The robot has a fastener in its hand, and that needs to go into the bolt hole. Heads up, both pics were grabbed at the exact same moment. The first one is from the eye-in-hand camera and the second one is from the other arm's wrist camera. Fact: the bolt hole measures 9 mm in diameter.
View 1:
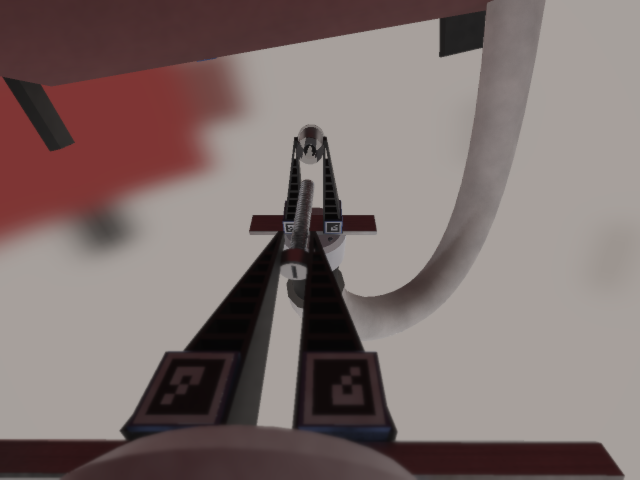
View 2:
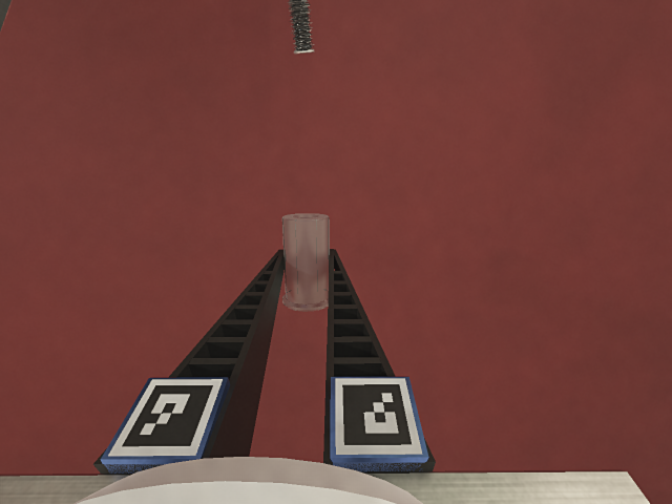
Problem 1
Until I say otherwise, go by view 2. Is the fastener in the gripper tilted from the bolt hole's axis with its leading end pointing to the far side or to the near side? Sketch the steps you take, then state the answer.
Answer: If it were straight, the fastener would be seen about 108° from end-on
It's seen about 89° from end-on
Its back end leans 108 - 89 = 19° to the near side, so its leading end points to the far side
Answer: far side

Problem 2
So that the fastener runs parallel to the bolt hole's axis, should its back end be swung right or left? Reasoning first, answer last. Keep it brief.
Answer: Leading end at [304, 53]
10 mm back along its center line: [300, 18]
If it were straight, that would be at [303, 21]
The difference has a component of 3.0 px left
At about 2.85 px/mm, that's 3.0 / 2.85 = 1.1 mm
Its back end leans asin(1.1 / 10) = 6° that way, so its leading end points right
Answer: right

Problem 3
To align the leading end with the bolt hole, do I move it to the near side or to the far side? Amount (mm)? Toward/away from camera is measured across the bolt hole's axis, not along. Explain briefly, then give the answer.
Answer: View 2: leading end at [304, 53], bolt hole at [305, 216]
View 1: leading end at [307, 184], bolt hole at [309, 151]
Let g be the gap along the axis, d the offset away from view 2's camera, and s the offset to the right in view 2
s ≈ 0.9 mm
In view 2 it looks 59.5 mm out along the axis: 0.99 g + 0.14 d = 59.5
In view 1 it looks 17.7 mm out along the axis: 0.27 g - 0.94 d - 0.23 s = 17.7
Solving: g = 60.3 mm, d = -1.7 mm
Answer: far side, 1.7 mm

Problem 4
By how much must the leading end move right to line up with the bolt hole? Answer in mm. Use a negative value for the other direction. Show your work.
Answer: Leading end at [304, 53], bolt hole at [305, 216]
Gap along the axis ≈ 60.4 mm
Pushed straight in, it lands at [308, 217]
Its miss has a component of 2.1 px right
Scale that way ≈ 2.39 px/mm
Offset = 2.1 / 2.39 = 0.9 mm
Answer: -0.9

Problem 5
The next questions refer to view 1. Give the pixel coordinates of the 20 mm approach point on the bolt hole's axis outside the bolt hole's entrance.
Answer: [308, 159]

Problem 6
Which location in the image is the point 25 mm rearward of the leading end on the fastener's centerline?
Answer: [302, 217]

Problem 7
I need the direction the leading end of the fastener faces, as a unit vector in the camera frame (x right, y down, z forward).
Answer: [0.08, -0.79, 0.61]

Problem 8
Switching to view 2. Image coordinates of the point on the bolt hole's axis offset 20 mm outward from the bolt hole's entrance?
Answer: [304, 167]

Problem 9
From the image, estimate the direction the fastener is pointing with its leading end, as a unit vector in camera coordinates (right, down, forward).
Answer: [0.07, 0.82, 0.57]

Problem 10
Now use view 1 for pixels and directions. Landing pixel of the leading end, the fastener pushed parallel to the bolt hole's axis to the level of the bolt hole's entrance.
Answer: [311, 153]
